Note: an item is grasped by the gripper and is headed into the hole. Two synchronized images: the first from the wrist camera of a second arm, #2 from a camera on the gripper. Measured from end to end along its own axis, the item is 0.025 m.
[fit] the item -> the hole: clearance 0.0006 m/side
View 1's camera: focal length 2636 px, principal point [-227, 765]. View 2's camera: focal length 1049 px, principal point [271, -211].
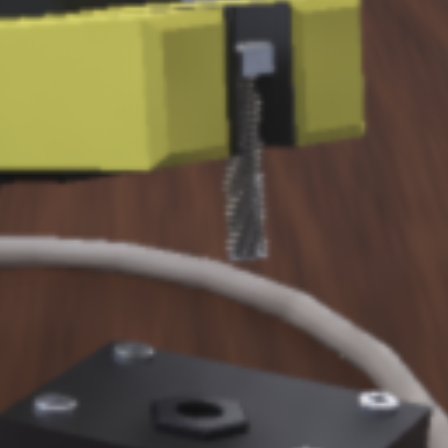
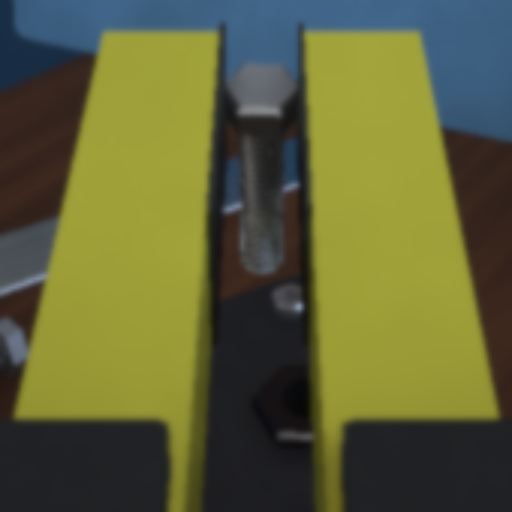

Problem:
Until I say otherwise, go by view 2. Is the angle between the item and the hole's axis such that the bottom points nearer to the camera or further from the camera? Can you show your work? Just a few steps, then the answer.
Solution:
If it were straight, the item would be seen about 55° from end-on
It's seen about 41° from end-on
Its top leans 55 - 41 = 14° nearer to the camera, so its bottom points further from the camera
Answer: Further
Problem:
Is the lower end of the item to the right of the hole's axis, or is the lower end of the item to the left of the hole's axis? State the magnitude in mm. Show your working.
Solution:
Bottom at [262, 258], hole at [307, 397]
Gap along the axis ≈ 18.8 mm
Pushed straight in, it lands at [261, 399]
Its miss has a component of 45.3 px to the left
Scale that way ≈ 8.35 px/mm
Offset = 45.3 / 8.35 = 5.4 mm
Answer: Left, 5.4 mm
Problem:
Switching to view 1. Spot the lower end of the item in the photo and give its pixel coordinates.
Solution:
[247, 257]
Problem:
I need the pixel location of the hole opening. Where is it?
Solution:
[199, 410]
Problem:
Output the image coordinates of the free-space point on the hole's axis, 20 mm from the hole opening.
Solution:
[215, 255]
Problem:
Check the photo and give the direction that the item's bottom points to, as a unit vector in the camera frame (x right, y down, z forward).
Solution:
[0.10, 0.95, 0.28]
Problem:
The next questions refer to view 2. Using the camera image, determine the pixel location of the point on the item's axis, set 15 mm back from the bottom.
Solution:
[262, 159]
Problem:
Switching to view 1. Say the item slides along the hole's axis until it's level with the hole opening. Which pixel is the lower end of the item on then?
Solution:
[231, 402]
